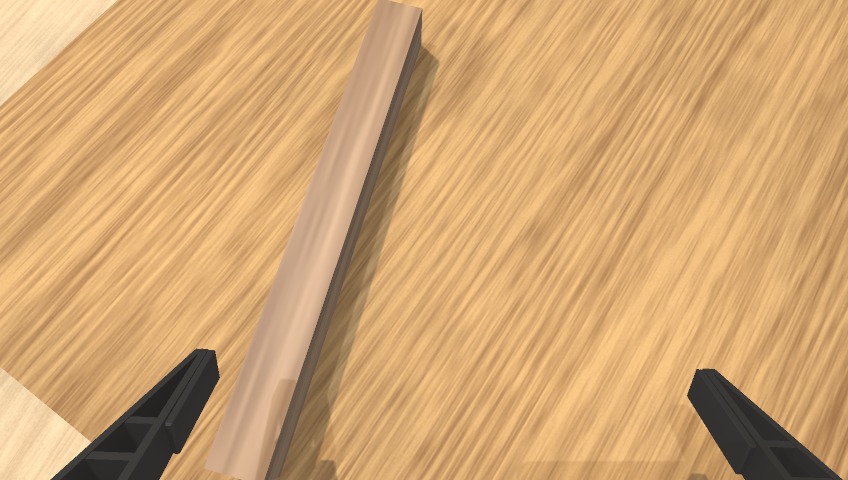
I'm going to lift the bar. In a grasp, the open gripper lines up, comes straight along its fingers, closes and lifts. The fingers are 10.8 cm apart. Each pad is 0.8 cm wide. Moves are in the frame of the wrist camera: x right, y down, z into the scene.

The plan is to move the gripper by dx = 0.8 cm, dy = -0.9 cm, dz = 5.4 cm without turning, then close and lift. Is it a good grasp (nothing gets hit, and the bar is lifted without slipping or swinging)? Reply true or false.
false

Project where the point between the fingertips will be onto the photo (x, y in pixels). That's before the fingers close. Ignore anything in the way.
(468, 302)
